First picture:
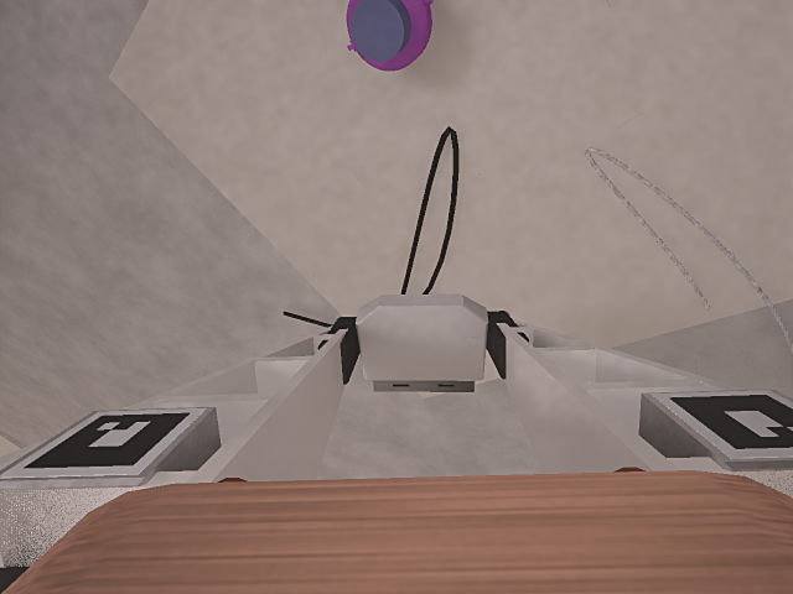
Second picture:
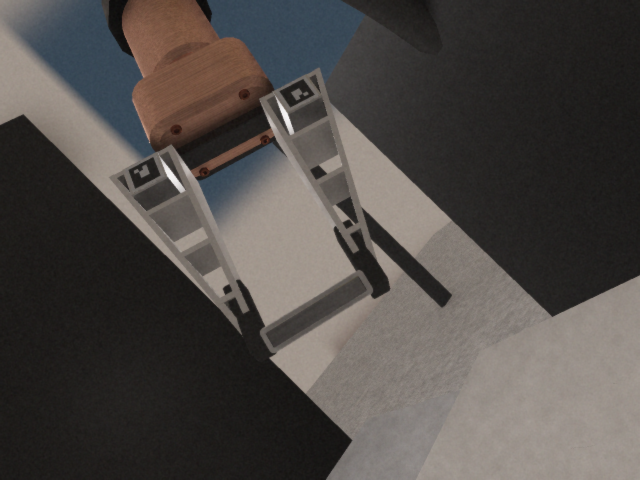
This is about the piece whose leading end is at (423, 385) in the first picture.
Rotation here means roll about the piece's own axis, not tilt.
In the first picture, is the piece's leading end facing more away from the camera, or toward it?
away

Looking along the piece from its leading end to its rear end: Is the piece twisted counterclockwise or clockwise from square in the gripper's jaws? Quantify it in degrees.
counterclockwise, 3°

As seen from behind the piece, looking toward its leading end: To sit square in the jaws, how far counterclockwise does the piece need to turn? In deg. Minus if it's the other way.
3

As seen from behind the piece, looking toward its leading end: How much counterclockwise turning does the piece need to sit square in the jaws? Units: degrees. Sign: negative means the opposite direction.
3

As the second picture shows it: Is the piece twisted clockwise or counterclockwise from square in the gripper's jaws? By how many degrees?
counterclockwise, 3°
